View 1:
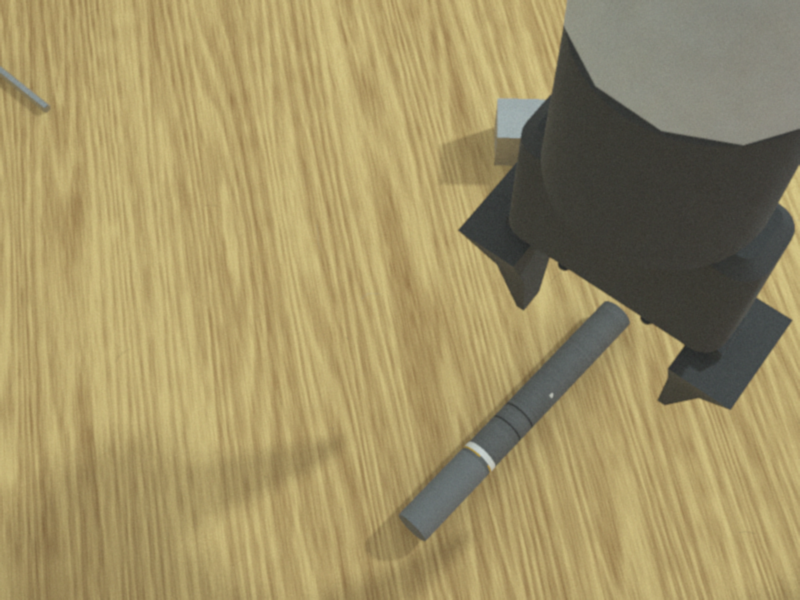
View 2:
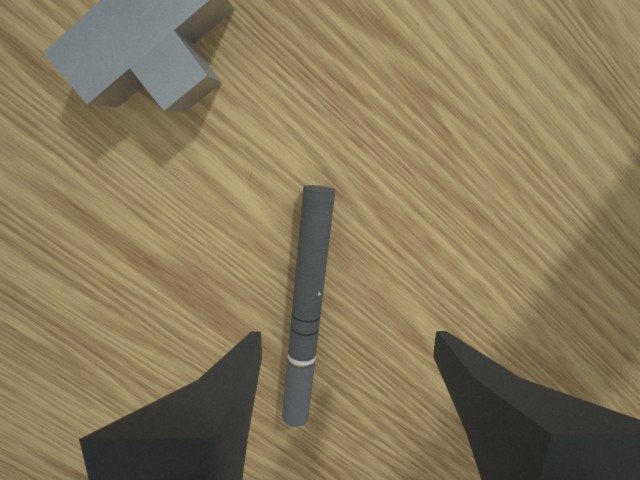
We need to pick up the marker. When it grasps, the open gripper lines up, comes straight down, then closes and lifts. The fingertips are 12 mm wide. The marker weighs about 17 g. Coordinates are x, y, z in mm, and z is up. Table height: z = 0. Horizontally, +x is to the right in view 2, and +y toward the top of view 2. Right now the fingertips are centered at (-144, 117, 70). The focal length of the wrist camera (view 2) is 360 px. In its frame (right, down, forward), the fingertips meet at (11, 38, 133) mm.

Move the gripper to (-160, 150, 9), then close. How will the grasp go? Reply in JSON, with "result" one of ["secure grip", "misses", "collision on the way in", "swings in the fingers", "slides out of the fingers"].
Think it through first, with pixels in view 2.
Open fingertips: (243, 216) and (370, 217)
Their height above the table: 9 mm
Way in: clear.
The fingers overlap it by 7 mm from their tips.
Width at the pads: 15 mm
Once gripped, the pads press on it about 5° from head-on.
Weight: about 17 g
Center of mass: (306, 314), 56 mm horizontally from the middle of where it's gripped
The pads can hold that.
Answer: {"result": "secure grip"}

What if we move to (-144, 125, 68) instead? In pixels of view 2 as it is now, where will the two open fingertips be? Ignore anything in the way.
(261, 322) and (434, 322)

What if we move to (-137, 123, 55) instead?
(282, 309) and (439, 309)

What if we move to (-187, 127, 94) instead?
(104, 363) and (321, 362)

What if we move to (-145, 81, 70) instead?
(264, 423) and (424, 422)
